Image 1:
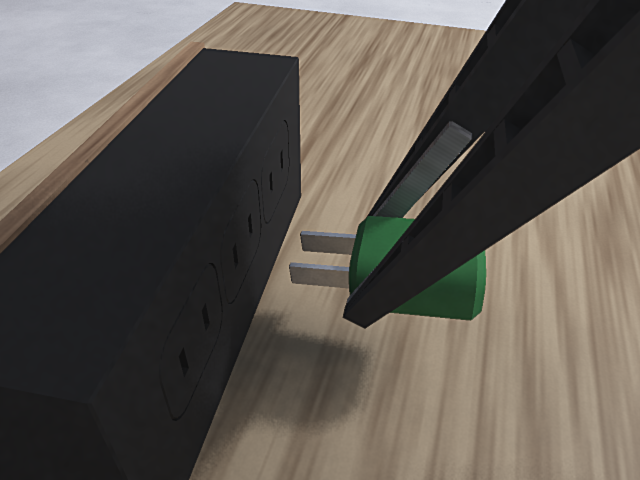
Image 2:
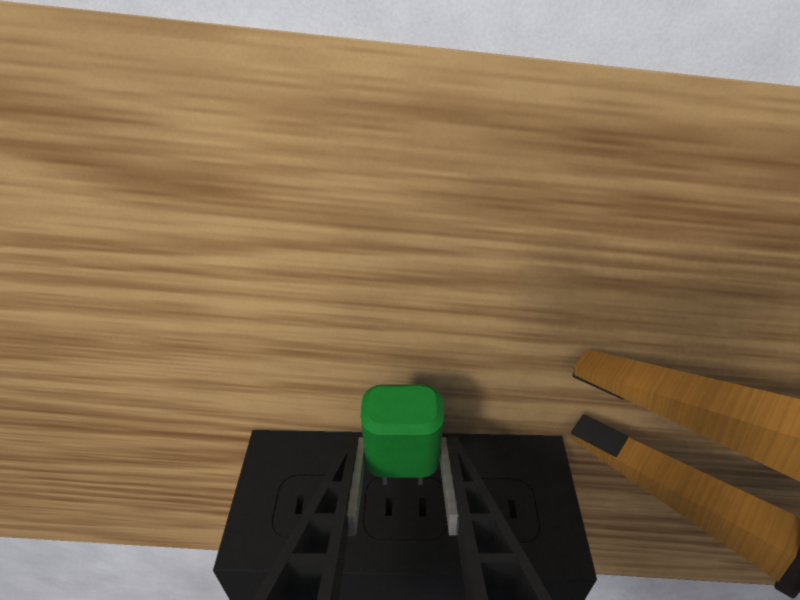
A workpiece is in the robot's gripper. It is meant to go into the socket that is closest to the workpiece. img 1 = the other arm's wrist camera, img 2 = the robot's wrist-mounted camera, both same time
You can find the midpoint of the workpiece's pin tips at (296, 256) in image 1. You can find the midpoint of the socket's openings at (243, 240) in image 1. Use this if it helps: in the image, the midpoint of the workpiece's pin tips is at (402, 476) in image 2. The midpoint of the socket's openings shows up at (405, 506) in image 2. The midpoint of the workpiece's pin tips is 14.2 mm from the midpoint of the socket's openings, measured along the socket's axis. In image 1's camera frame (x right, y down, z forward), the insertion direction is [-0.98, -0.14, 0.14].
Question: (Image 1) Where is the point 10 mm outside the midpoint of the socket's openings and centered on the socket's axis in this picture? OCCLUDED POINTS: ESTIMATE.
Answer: (279, 245)
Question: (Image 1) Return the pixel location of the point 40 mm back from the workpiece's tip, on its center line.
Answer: (447, 268)
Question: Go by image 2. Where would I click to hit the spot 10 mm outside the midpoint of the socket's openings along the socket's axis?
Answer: (405, 493)
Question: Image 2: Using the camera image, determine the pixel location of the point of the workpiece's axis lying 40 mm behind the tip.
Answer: (402, 419)
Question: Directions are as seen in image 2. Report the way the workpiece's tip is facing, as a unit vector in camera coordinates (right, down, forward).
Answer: [0.00, 0.70, 0.72]
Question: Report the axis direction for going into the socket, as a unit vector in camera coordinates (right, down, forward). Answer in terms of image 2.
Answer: [0.00, 0.76, 0.65]
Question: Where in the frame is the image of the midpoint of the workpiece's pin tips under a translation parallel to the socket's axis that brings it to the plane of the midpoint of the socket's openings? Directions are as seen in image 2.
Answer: (402, 496)
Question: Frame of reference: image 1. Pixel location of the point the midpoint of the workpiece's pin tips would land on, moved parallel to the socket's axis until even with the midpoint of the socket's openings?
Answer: (245, 248)
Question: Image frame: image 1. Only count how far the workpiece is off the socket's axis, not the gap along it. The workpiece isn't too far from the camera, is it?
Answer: Yes, it is.
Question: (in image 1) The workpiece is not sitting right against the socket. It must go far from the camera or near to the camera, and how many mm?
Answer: Near to the camera, by 4 mm.
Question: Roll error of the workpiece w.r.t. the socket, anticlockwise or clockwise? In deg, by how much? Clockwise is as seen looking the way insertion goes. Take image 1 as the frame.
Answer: Anticlockwise, 1°
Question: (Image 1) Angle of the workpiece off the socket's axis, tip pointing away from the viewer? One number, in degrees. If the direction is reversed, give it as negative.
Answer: 3
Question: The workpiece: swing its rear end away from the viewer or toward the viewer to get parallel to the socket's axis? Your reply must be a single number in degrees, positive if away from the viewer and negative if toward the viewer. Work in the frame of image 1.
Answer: 3
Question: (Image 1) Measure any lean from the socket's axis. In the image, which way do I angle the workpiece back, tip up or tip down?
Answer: Tip up
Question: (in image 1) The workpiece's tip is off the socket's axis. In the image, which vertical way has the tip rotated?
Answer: Down
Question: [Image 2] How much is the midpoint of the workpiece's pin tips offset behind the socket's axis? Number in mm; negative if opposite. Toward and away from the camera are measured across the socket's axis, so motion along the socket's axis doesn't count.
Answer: 4
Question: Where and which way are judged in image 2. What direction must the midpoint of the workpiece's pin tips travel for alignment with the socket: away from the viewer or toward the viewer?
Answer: Toward
